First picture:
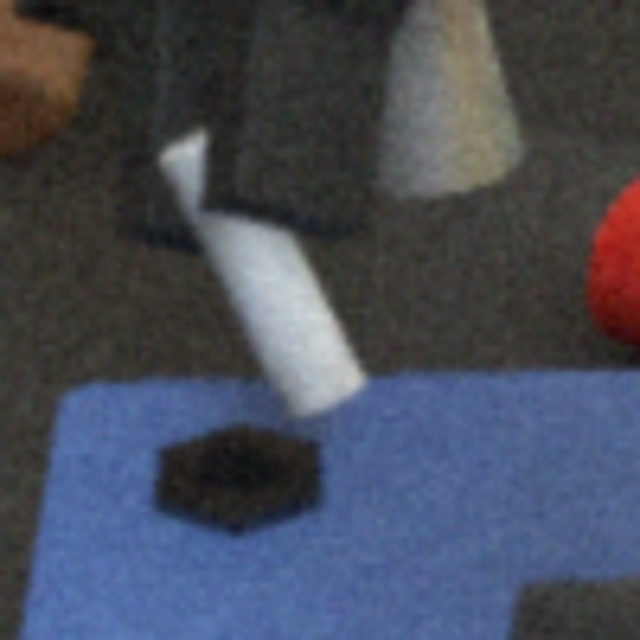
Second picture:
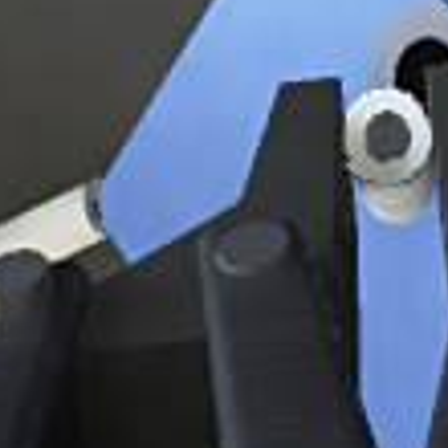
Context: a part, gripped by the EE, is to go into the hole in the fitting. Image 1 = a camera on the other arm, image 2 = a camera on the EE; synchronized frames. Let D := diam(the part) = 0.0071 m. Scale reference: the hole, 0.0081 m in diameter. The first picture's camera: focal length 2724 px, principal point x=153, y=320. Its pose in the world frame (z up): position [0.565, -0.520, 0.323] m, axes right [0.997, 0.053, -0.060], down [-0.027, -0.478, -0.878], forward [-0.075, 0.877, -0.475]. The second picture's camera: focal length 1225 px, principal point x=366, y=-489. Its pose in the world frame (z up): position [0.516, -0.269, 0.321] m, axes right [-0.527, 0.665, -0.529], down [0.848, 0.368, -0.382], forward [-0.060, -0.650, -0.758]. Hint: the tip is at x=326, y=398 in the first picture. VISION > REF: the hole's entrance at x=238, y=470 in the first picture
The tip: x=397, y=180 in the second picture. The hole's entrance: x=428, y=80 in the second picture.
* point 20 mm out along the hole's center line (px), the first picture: x=227, y=259
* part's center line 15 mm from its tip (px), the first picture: x=247, y=242
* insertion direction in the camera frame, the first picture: [0.06, 0.88, 0.47]
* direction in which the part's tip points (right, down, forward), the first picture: [0.45, 0.88, 0.14]
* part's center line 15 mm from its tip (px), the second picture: x=391, y=156
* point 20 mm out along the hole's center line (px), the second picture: x=317, y=73
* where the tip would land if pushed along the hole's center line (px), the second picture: x=419, y=179
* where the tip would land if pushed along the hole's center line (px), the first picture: x=328, y=440

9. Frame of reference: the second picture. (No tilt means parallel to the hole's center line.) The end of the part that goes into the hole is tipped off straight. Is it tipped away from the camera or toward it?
away

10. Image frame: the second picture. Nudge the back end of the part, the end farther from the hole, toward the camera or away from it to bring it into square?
Away from it

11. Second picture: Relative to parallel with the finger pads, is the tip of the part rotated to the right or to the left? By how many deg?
0 deg

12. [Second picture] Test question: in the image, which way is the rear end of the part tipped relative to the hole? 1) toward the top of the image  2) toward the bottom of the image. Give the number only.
1

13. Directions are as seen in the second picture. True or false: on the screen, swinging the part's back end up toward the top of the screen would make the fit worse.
True

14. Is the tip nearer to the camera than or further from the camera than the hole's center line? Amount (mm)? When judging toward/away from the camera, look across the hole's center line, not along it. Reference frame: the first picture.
further, 4 mm

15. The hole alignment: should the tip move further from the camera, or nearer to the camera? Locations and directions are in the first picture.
nearer

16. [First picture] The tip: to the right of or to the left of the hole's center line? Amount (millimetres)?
right, 8 mm

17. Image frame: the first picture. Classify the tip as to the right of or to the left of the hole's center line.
right

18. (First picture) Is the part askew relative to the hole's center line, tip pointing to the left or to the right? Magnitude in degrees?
right, 24 deg

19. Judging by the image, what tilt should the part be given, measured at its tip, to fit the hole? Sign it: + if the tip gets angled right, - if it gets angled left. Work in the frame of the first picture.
-24°
